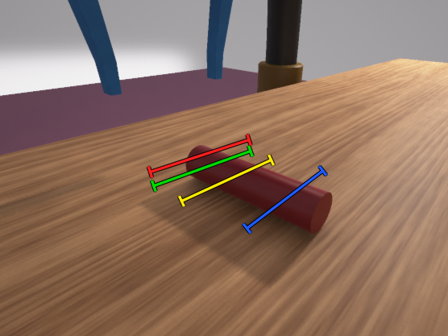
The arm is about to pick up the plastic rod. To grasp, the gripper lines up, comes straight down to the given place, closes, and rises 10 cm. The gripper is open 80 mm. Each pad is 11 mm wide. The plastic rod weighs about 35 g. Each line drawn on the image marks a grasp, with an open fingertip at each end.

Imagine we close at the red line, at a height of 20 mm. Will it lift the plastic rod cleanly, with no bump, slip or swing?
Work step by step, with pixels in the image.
Open fingertips: [150, 172] and [249, 139]
Way in: clear.
The fingers overlap it by 3 mm from their tips.
They meet a corner or a slope.
That's too steep for friction to hold.
Answer: No.
